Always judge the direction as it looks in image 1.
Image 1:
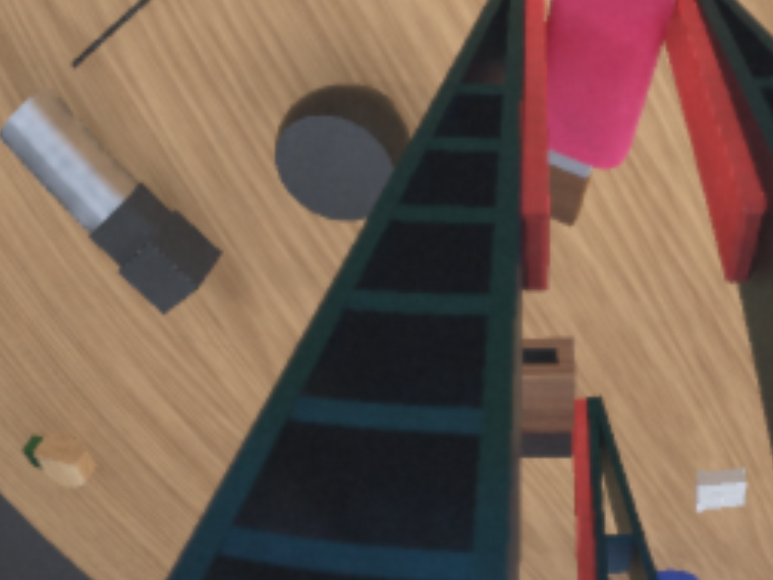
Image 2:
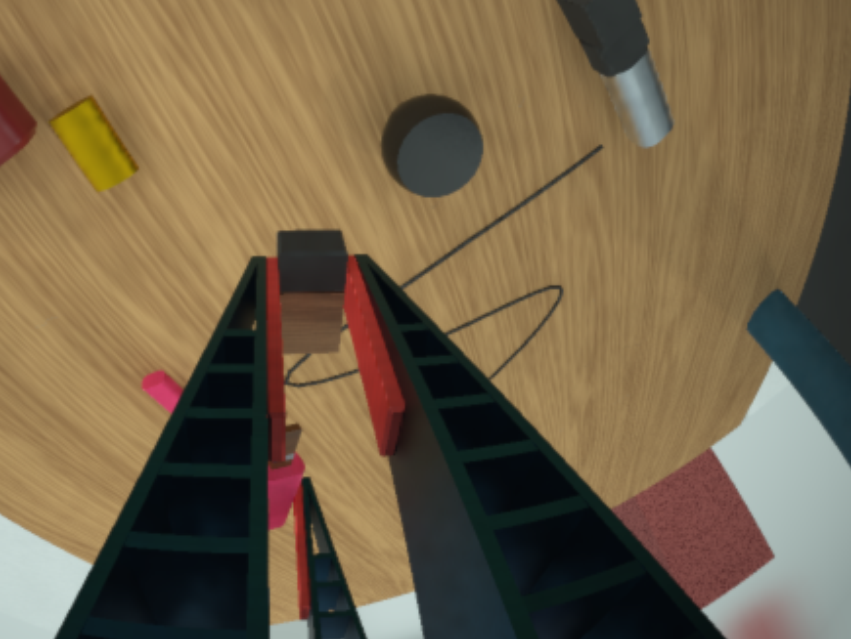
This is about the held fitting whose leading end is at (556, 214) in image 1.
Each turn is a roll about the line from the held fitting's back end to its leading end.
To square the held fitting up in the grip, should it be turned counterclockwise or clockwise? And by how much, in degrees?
Counterclockwise, 24°

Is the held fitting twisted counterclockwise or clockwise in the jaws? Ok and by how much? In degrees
Clockwise, 24°
